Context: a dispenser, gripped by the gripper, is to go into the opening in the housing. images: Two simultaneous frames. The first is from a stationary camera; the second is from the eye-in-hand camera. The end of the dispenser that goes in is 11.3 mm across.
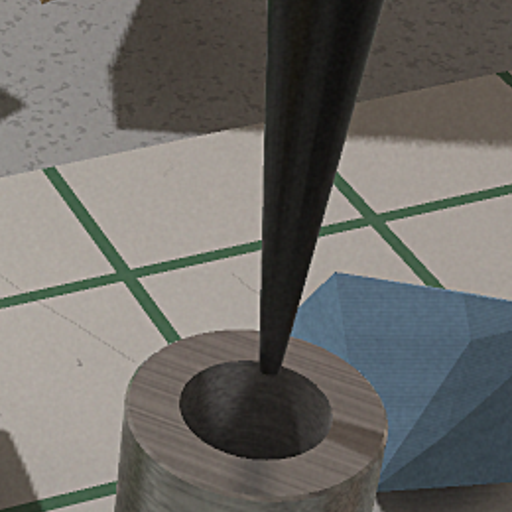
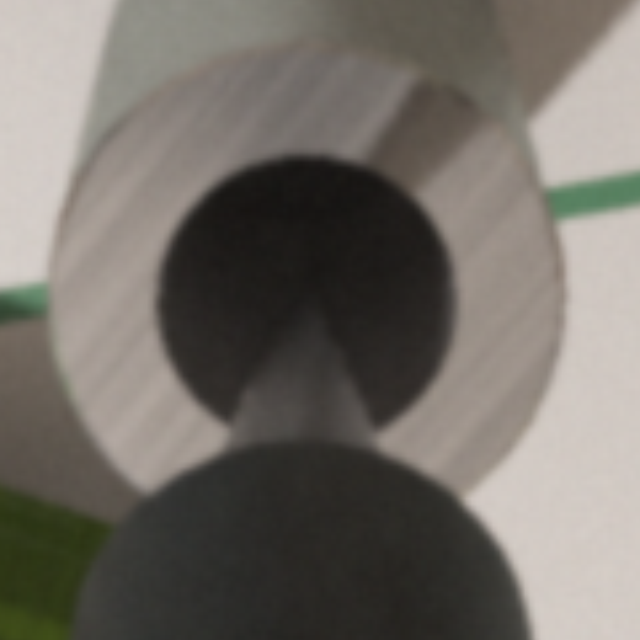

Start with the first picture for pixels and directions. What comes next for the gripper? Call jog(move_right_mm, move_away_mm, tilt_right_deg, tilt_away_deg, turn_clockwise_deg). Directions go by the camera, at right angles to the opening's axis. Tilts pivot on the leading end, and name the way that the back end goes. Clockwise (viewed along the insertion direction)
jog(-0.8, -0.7, 0, 0, 0)
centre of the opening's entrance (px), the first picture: (255, 408)
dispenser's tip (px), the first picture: (269, 368)
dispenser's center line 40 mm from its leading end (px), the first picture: (320, 32)
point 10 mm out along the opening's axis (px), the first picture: (266, 335)
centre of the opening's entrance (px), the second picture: (307, 304)
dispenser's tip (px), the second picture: (301, 311)
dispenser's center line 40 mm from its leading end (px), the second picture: (302, 570)
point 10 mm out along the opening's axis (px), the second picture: (307, 356)
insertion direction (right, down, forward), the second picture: [-0.02, -0.38, 0.92]
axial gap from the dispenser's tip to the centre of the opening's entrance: 5 mm
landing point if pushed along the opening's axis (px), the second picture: (301, 285)
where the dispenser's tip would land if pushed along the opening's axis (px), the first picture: (264, 406)
